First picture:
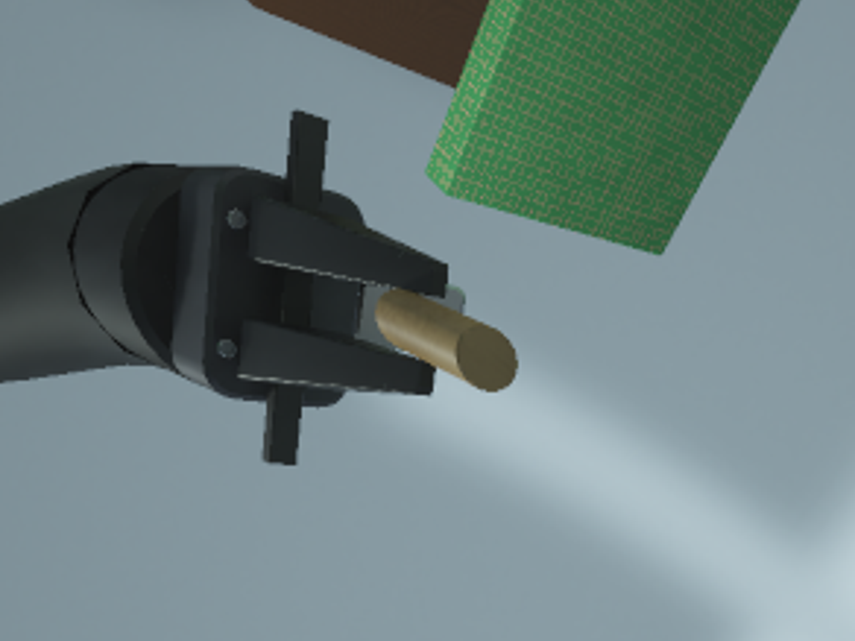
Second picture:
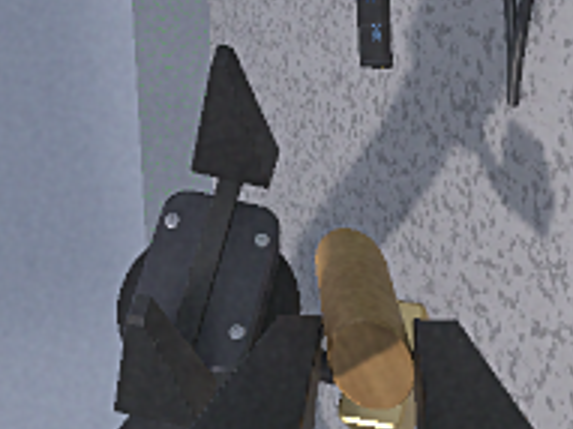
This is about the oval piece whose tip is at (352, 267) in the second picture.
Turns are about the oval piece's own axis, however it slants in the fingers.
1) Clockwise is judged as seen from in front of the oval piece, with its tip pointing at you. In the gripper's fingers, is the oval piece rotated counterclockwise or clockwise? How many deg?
Clockwise, 26 deg
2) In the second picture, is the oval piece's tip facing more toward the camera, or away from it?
Away
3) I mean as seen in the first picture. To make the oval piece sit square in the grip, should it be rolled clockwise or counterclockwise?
Counterclockwise
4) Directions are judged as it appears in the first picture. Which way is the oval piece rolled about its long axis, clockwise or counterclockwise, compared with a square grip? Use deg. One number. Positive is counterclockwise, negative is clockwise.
-26
